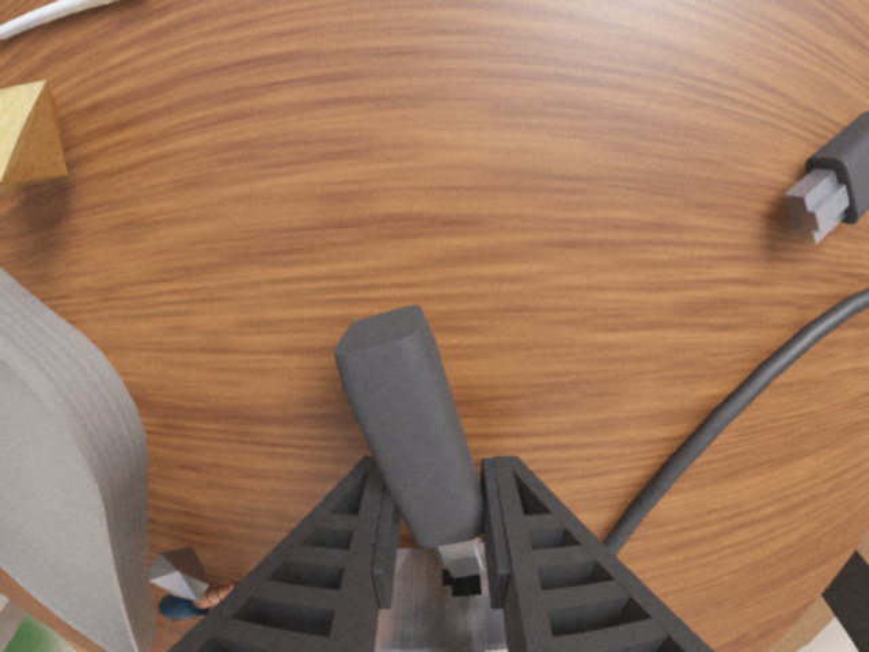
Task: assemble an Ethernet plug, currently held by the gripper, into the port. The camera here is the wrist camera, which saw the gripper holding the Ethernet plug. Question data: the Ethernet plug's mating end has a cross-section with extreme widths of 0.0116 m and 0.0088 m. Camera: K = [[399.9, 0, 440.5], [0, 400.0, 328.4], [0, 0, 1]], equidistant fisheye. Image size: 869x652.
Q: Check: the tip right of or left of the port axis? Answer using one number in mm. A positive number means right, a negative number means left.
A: 1
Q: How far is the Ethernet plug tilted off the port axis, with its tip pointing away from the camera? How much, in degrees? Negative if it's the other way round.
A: 0
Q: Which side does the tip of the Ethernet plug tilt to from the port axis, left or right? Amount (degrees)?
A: Right, 9 degrees
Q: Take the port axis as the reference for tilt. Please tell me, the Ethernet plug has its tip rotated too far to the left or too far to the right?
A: Too far to the right.
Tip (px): (466, 556)
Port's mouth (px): (465, 576)
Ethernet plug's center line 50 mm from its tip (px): (392, 364)
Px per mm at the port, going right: 4.2
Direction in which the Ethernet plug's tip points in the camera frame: [0.27, 0.90, 0.34]
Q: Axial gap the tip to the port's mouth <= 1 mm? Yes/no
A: No
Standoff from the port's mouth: 8 mm
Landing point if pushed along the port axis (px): (469, 574)
